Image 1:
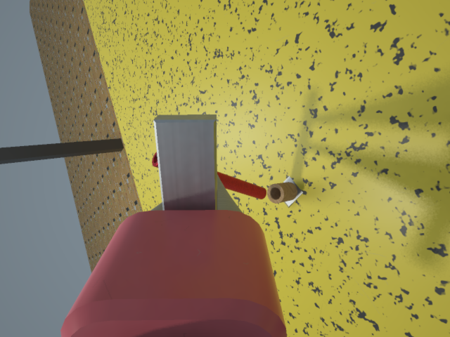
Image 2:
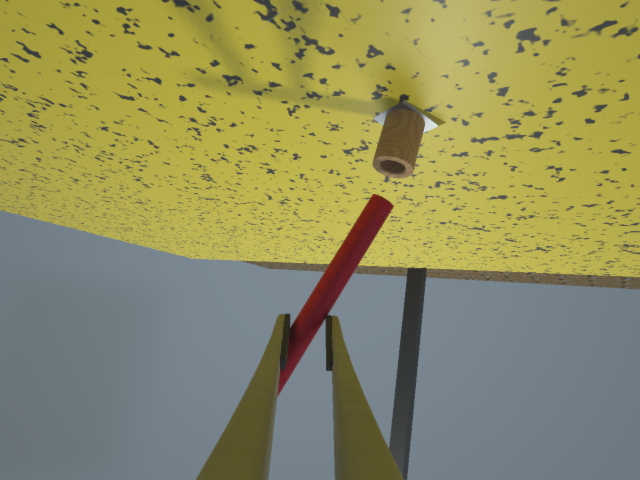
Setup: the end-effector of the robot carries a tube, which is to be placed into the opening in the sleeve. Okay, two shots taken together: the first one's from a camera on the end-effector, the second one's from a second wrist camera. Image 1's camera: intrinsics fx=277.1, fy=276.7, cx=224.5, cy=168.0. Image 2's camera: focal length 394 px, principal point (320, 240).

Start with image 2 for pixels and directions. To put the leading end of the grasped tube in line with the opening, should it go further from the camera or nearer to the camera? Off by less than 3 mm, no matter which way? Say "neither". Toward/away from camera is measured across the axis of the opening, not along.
nearer
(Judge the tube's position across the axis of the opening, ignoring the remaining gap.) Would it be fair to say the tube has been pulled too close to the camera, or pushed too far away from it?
pushed
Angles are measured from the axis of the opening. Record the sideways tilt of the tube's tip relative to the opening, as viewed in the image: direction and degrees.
Right, 16°
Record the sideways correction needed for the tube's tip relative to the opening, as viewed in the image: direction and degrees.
Left, 16°
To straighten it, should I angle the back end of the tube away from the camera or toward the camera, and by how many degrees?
Toward the camera, 9 degrees
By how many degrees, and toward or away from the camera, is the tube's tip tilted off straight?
9 degrees, toward the camera.
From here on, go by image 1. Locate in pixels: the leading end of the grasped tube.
(261, 193)
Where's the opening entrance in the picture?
(275, 193)
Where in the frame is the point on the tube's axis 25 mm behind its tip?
(235, 184)
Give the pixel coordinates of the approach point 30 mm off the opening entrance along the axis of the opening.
(248, 198)
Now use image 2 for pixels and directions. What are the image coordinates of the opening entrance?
(392, 167)
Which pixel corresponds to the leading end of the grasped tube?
(383, 200)
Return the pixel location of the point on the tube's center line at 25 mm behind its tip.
(343, 264)
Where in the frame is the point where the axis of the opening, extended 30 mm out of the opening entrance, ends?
(369, 251)
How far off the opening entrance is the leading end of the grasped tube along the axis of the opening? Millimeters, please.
10.7 mm
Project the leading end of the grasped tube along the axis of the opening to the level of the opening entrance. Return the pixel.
(390, 172)
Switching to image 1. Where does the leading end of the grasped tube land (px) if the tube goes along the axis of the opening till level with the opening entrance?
(270, 192)
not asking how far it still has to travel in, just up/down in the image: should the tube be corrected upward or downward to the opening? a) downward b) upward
a
